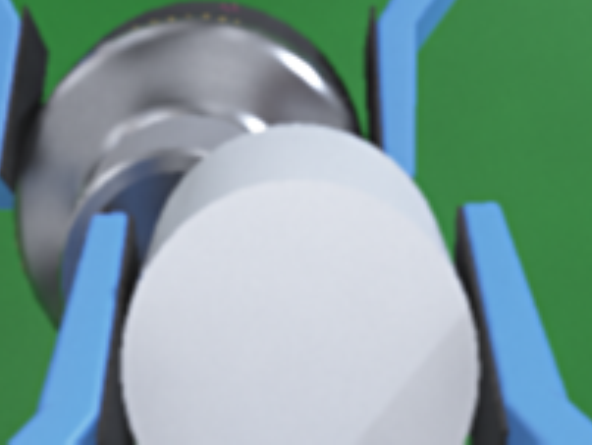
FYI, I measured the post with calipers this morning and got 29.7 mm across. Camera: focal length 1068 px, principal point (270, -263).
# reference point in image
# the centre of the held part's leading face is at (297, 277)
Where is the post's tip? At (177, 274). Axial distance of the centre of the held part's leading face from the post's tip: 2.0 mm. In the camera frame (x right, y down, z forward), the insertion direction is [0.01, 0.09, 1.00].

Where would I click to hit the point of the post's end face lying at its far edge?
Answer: (164, 395)
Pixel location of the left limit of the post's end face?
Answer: (62, 260)
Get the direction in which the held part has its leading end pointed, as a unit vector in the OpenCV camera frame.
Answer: [0.01, 0.09, 1.00]
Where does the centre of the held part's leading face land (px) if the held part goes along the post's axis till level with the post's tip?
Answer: (296, 270)
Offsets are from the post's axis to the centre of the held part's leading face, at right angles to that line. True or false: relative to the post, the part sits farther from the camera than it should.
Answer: False
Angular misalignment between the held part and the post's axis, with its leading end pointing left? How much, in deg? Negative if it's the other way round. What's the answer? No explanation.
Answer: 0
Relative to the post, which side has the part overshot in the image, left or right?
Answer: Right
